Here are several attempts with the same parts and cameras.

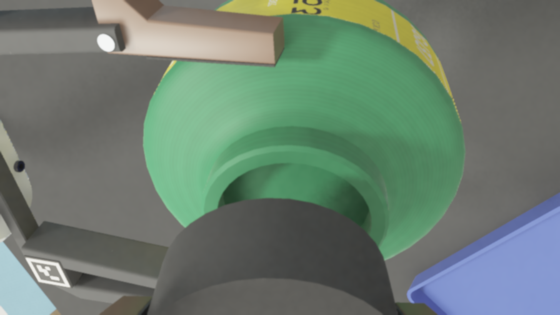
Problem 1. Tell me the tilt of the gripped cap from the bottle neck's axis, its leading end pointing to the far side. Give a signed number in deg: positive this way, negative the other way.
+6
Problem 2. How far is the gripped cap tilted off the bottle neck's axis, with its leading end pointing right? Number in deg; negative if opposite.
-5
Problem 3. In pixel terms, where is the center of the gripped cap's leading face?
(274, 286)

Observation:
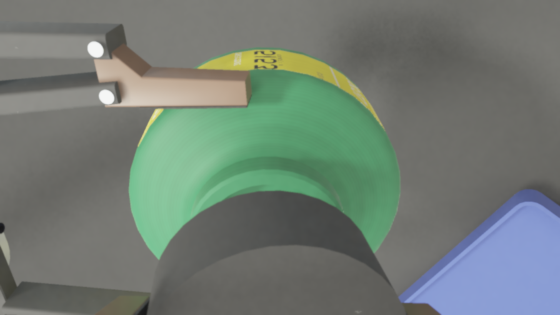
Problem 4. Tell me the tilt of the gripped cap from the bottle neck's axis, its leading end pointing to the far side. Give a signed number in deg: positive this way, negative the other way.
+6
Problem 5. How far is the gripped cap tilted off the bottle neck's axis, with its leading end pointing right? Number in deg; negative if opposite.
-5
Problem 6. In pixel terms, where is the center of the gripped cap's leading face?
(267, 290)

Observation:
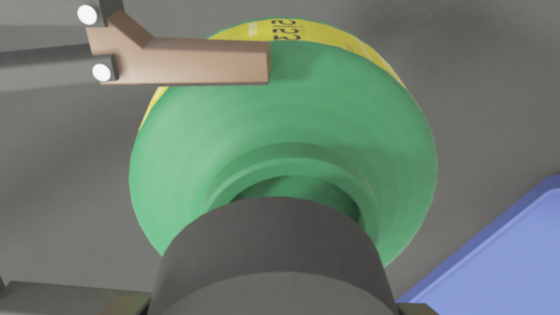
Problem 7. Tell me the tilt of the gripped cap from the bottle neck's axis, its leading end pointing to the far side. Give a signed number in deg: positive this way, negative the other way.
0
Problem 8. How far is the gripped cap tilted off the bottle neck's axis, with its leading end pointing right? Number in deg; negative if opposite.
0
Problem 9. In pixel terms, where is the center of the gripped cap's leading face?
(271, 287)

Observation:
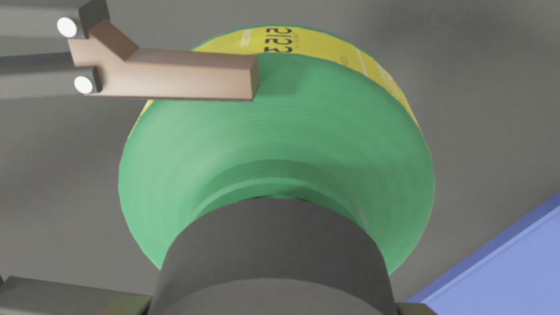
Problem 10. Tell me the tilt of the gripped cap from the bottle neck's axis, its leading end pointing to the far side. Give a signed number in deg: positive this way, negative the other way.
0
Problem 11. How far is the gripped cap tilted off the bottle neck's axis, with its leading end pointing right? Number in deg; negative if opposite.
0
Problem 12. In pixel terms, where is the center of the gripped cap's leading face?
(274, 286)

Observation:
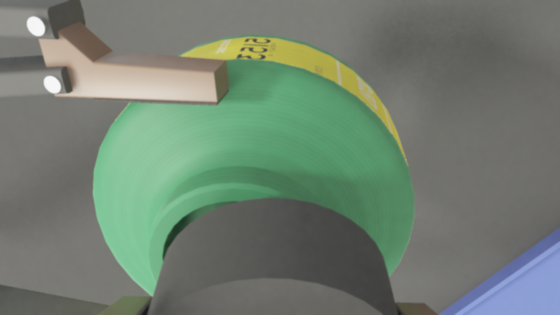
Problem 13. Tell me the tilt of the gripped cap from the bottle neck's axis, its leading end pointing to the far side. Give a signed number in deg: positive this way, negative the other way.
-3
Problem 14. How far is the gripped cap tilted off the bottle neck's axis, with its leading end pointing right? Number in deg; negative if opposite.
-4
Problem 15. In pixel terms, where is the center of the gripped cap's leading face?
(274, 286)

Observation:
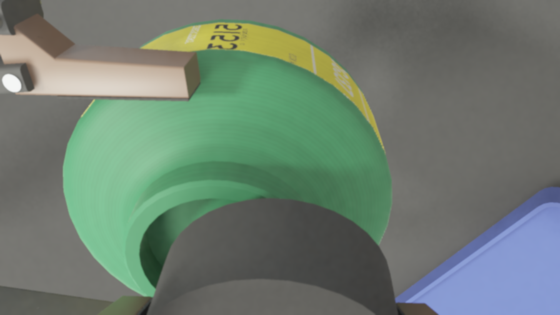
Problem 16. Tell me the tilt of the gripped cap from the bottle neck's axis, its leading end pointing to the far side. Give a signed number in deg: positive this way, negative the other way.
-1
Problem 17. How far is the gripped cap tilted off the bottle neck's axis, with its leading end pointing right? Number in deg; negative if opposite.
+2
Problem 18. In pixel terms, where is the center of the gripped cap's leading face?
(276, 286)

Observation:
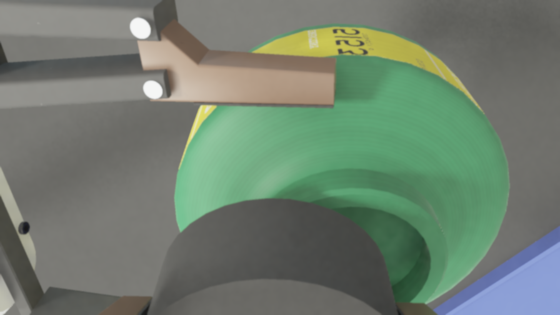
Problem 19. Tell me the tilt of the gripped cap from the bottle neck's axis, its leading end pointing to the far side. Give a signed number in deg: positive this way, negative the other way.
0
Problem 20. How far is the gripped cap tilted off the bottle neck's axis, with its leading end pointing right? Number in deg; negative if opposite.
0
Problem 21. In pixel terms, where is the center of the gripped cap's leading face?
(274, 286)

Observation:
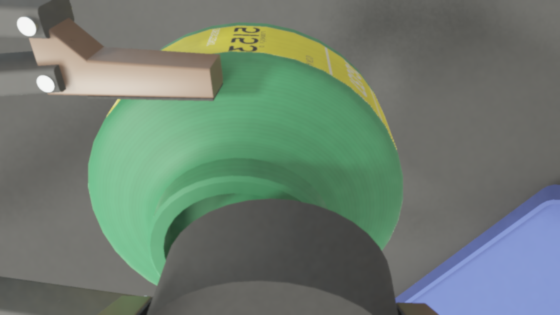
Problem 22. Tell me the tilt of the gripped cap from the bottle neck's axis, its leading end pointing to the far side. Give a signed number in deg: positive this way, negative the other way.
-1
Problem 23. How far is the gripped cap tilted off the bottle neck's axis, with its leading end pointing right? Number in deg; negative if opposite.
+3
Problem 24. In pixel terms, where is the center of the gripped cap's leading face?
(277, 286)
